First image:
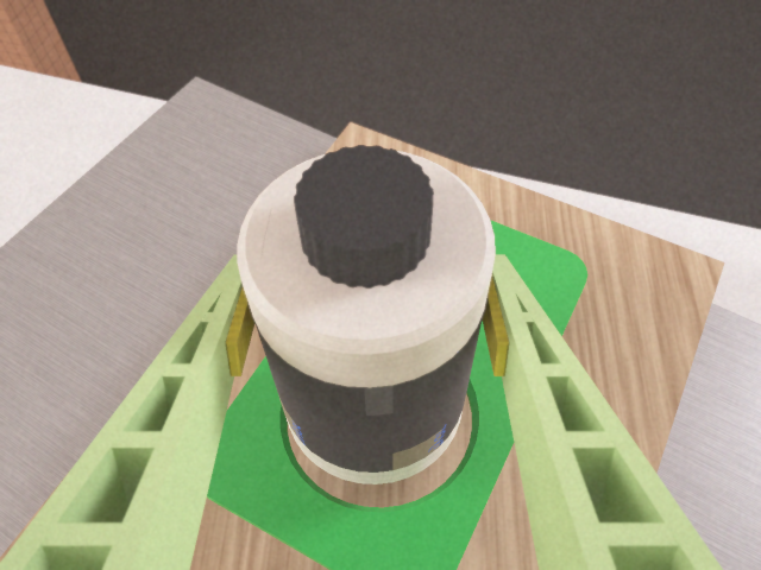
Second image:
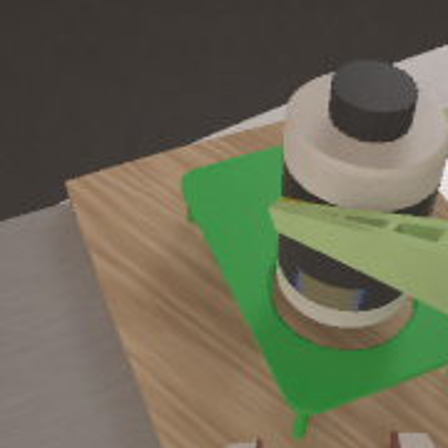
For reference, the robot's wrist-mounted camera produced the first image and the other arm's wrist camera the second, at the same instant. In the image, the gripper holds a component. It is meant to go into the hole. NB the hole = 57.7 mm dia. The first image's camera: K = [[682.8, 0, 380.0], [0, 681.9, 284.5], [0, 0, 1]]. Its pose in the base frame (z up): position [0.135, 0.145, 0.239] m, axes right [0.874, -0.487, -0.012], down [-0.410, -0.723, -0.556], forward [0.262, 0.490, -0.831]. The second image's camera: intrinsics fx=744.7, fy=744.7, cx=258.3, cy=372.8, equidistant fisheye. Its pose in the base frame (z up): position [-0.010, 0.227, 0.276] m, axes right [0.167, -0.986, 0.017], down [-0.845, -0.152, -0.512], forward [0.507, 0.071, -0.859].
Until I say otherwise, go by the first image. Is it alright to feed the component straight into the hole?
Yes. It's lined up and straight, so push it straight in.
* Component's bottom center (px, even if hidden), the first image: (374, 399)
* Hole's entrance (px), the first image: (379, 411)
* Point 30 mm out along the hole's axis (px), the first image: (377, 367)
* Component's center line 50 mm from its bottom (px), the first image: (369, 312)
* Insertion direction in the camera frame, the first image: [0.01, 0.56, 0.83]
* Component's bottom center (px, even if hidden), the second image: (343, 274)
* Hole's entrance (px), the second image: (343, 286)
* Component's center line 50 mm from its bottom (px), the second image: (359, 183)
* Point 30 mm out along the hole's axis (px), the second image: (352, 236)
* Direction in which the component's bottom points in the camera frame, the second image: [-0.02, 0.51, 0.86]
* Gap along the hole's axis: 9 mm
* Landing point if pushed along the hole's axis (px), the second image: (341, 288)
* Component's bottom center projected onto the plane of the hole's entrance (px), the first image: (374, 411)
